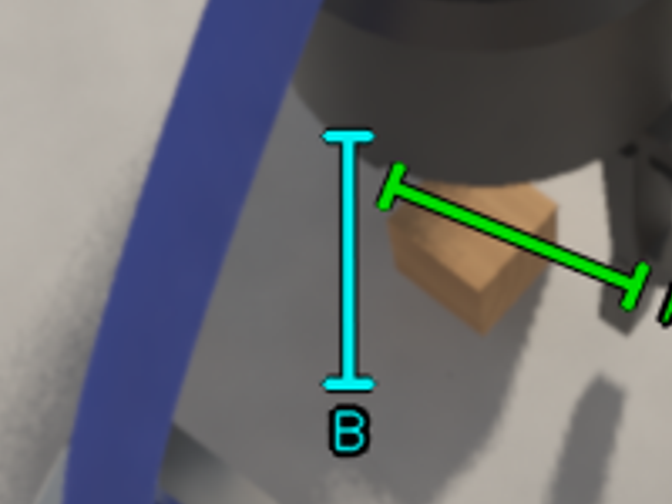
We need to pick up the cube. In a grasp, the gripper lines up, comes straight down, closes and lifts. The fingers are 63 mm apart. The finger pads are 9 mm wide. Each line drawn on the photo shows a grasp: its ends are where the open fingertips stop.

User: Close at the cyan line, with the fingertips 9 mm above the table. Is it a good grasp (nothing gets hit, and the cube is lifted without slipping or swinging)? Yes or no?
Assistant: No
